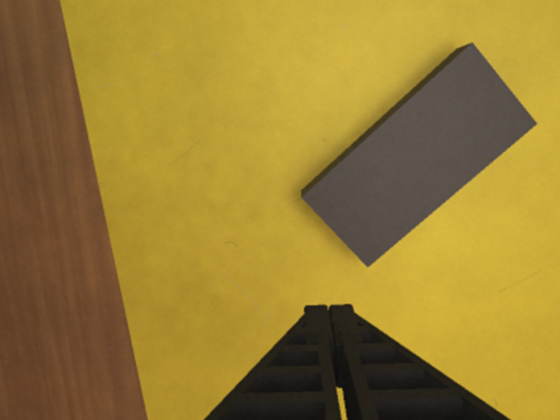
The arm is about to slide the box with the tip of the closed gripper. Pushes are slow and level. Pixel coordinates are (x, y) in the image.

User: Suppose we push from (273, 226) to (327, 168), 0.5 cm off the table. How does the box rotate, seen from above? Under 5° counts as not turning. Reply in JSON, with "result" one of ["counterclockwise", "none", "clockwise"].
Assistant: {"result": "clockwise"}
